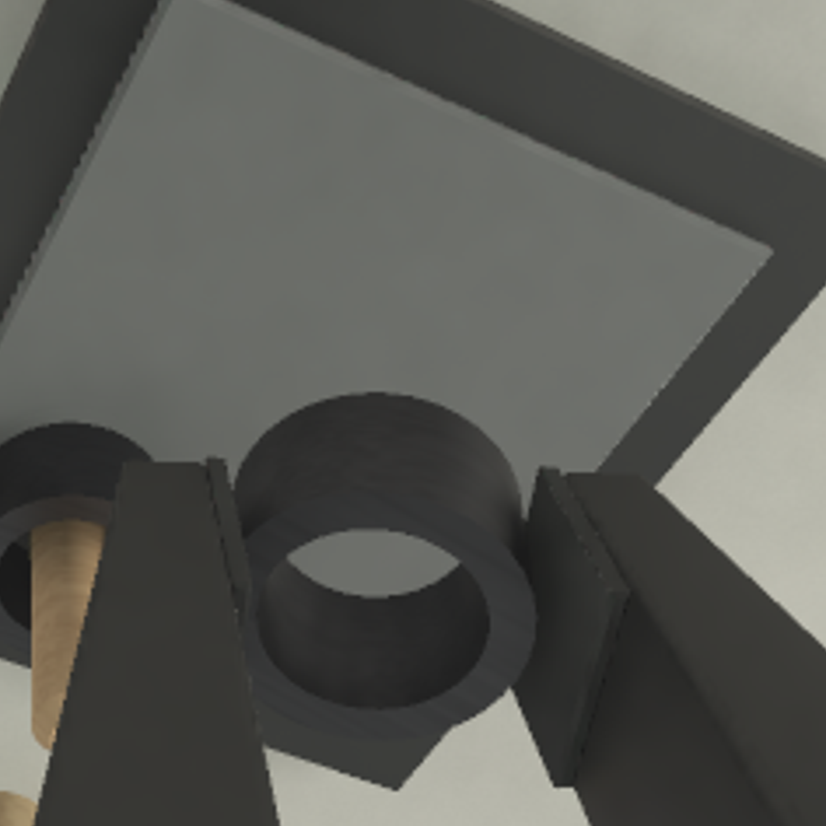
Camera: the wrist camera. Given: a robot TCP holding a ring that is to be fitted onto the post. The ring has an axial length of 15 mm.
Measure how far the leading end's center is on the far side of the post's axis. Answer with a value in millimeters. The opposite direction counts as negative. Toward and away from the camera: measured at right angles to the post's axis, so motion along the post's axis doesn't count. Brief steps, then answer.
Leading end at (372, 514), post at (76, 739)
Gap along the axis ≈ 4.9 mm
Pushed straight on, it lands at (362, 480)
Its miss has a component of 216.0 px to the near side
Scale that way ≈ 8.28 px/mm
Offset = 216.0 / 8.28 = 26.1 mm
So: -26.1
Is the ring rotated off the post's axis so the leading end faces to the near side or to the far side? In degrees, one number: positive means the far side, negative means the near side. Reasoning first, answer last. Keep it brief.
If it were straight, the ring would be seen about 38° from end-on
It's seen about 34° from end-on
Its tail end leans 38 - 34 = 4° to the near side, so its leading end points to the far side
So: 4
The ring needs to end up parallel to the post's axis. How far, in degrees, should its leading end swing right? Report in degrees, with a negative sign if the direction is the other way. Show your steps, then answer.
Leading end at (372, 514)
10 mm back along its center line: (371, 586)
If it were straight, that would be at (397, 590)
The difference has a component of 24.9 px left
At about 13.16 px/mm, that's 24.9 / 13.16 = 1.9 mm
Its tail end leans asin(1.9 / 10) = 11° that way, so its leading end points right
So: -11
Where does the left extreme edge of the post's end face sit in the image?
(51, 742)
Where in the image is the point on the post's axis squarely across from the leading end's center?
(78, 775)
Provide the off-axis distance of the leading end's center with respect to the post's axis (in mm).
39.1
